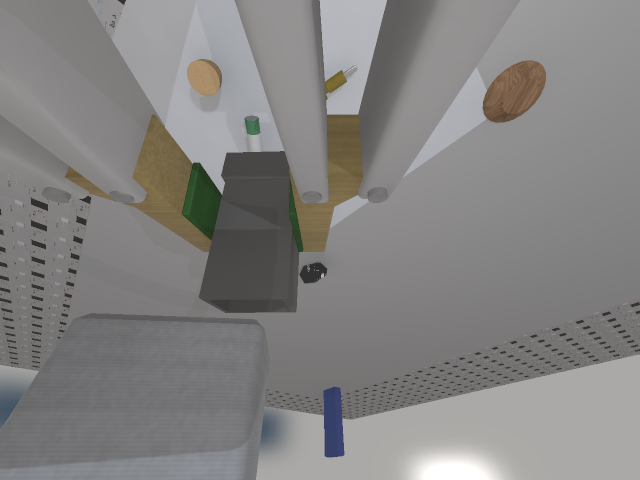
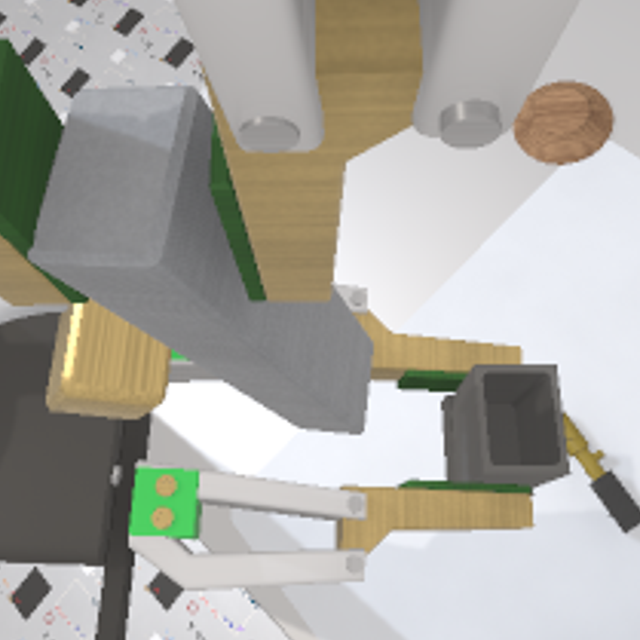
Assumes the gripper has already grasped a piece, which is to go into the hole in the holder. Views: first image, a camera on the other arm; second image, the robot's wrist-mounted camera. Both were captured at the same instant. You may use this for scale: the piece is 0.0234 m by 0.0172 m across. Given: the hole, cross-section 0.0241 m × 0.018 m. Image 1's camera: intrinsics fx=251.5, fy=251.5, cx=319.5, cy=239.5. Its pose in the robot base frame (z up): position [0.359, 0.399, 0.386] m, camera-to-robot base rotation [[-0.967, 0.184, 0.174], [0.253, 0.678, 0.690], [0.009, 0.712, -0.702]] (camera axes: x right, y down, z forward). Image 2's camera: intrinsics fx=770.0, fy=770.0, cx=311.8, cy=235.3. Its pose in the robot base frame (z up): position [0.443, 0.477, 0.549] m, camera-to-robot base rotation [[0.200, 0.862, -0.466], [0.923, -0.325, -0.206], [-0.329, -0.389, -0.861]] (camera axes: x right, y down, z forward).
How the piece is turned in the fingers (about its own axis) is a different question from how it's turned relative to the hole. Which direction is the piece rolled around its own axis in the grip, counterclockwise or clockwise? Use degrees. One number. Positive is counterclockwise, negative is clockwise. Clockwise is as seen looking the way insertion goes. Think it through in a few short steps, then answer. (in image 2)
Across its tip, its midline runs from (330, 427) to (341, 343)
Square in the fingers, that would run from (336, 427) to (335, 343)
So it's rolled about 8° clockwise
Final answer: -8
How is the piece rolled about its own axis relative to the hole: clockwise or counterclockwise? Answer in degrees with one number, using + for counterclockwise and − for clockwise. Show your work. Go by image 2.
Across its tip, its midline runs from (330, 427) to (341, 343)
Matched to the hole, that would run from (336, 427) to (335, 343)
So it's rolled about 8° clockwise
Final answer: -8
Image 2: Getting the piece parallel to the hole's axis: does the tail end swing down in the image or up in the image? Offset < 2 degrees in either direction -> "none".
none
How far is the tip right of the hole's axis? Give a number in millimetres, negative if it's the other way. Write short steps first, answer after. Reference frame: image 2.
Tip at (336, 384), hole at (521, 417)
Gap along the axis ≈ 15.4 mm
Pushed straight in, it lands at (336, 396)
Its miss has a component of 183.1 px left
Scale that way ≈ 3.83 px/mm
Offset = 183.1 / 3.83 = 47.8 mm
Final answer: -47.8
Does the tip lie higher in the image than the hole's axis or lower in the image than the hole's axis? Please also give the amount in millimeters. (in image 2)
Higher, 5.8 mm
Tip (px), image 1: (191, 336)
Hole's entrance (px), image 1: (252, 306)
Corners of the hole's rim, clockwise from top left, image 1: (207, 300), (282, 299), (290, 311), (227, 311)
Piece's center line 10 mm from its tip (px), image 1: (165, 416)
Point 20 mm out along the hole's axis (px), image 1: (244, 370)
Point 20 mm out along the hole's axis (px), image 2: (538, 403)
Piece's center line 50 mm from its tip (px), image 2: (275, 326)
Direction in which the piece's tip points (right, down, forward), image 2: [0.26, 0.39, 0.88]
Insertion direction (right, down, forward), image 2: [0.04, 0.39, 0.92]
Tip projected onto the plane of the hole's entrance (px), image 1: (211, 245)
